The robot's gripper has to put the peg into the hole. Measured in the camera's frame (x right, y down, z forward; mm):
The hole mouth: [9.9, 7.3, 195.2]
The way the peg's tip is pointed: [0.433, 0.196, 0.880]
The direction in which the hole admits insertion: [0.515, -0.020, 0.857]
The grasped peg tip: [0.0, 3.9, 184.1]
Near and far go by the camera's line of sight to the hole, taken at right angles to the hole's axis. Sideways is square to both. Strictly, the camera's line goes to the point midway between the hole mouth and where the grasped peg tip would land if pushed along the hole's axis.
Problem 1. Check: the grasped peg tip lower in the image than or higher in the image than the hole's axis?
Higher
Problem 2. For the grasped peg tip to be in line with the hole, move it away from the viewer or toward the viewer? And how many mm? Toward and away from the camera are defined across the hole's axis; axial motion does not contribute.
Toward, 2.4 mm
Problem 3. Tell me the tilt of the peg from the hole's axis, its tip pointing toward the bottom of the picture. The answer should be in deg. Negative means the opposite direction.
12
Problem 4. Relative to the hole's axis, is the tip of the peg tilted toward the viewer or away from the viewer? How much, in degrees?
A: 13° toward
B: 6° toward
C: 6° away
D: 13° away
C
